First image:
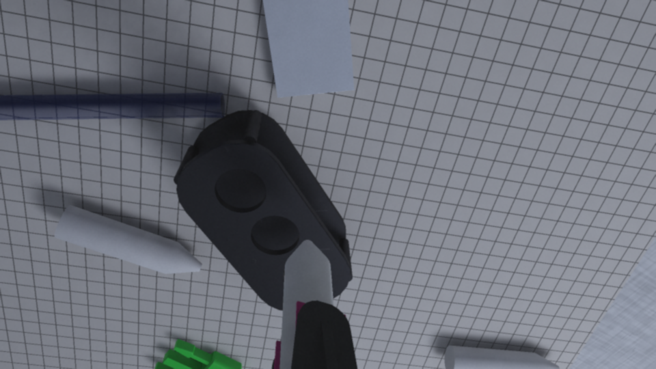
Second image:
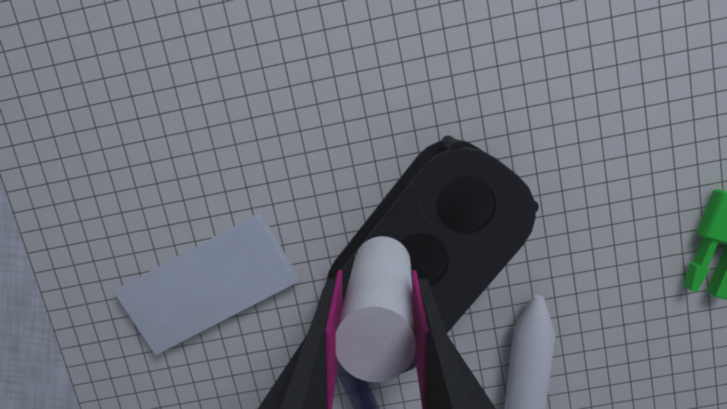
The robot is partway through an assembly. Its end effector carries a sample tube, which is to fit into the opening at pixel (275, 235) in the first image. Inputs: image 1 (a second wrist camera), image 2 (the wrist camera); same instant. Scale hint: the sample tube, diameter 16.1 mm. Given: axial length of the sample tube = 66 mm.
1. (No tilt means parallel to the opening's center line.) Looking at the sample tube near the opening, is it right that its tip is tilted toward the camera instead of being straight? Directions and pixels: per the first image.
No

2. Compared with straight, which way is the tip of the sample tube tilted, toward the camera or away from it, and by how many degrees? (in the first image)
Away from the camera, 2°

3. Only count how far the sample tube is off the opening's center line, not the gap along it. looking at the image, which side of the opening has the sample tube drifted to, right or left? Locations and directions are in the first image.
right

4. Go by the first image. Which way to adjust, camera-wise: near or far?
Far.

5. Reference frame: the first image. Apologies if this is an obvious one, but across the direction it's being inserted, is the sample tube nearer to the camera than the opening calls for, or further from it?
nearer

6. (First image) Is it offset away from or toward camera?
Toward
